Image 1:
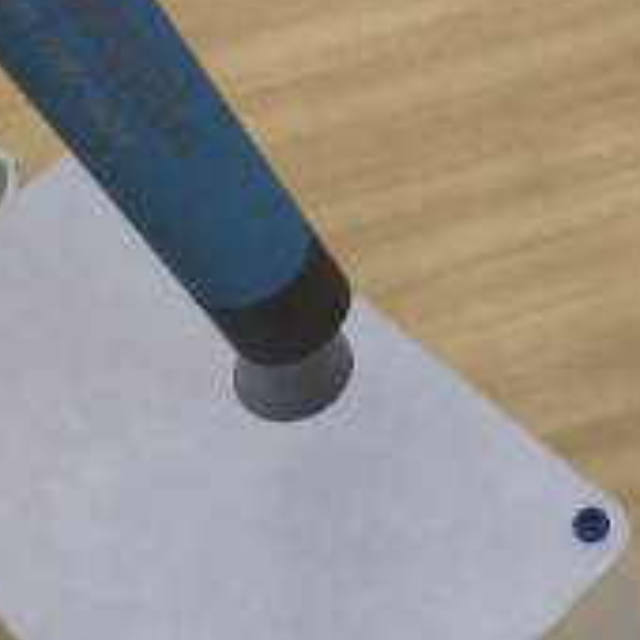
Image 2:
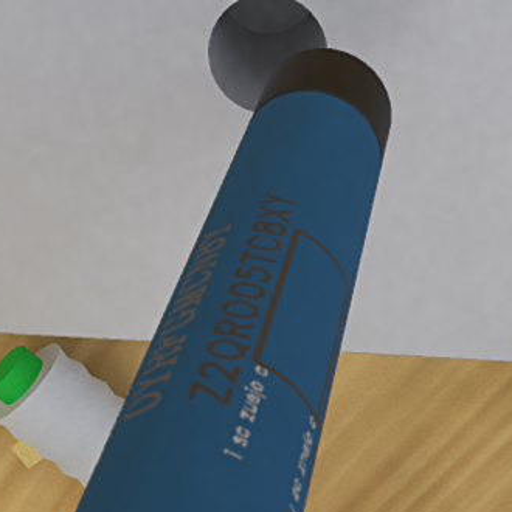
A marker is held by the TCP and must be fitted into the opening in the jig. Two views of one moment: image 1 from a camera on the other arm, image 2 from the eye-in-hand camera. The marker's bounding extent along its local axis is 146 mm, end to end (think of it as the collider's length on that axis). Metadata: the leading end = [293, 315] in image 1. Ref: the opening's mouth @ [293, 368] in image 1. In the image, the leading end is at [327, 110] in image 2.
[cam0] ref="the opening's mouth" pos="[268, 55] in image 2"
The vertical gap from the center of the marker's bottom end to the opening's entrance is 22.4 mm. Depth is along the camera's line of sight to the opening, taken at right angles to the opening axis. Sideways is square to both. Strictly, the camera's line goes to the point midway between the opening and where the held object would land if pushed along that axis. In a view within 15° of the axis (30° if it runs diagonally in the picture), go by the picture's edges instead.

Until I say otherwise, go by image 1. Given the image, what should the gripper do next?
Swing the marker's rear end 6 deg to the right and 9 deg toward the viewer, pivoting on its leading end. Shift the marker 3.5 mm to the left and 7.4 mm away from the viewer. Then slide it straight in.
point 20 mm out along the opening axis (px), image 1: [254, 298]
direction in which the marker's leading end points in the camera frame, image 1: [0.23, 0.56, 0.80]
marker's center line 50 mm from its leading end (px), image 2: [258, 319]
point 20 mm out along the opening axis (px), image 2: [268, 106]
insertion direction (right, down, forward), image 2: [-0.04, -0.65, 0.76]
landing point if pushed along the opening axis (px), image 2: [321, 53]
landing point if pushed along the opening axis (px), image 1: [333, 394]
